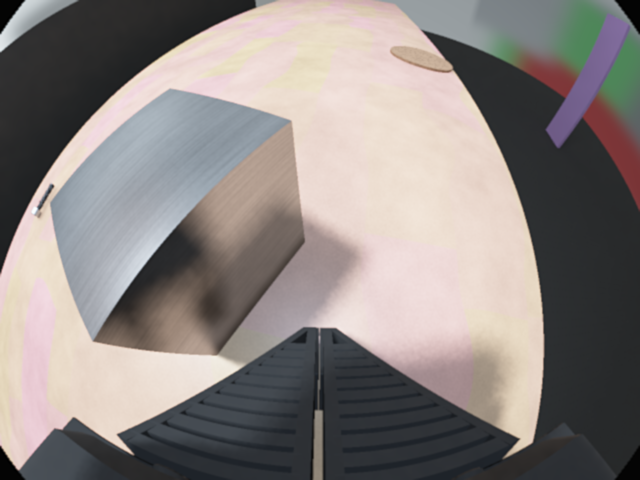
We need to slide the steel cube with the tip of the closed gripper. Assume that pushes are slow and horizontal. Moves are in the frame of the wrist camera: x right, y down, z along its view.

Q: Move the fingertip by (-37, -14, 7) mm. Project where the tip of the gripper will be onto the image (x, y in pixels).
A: (223, 299)

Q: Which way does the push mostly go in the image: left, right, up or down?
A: left

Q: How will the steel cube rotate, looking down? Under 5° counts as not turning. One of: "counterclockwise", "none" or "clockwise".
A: clockwise
